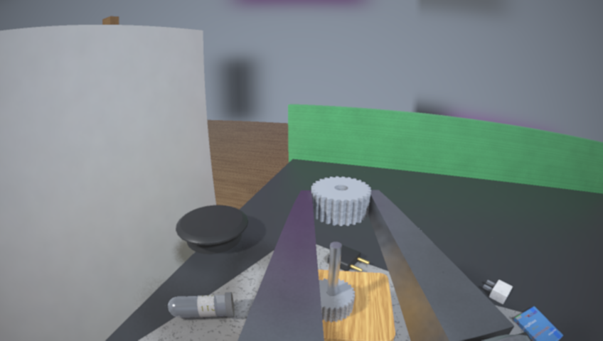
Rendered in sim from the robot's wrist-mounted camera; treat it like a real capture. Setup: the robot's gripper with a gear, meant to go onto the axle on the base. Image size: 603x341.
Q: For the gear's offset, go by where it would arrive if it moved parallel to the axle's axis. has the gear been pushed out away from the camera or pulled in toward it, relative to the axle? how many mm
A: pulled in toward the camera, 6.4 mm
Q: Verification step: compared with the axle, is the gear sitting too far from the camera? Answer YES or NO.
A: NO
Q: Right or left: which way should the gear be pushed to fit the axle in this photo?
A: It should be pushed to the left.
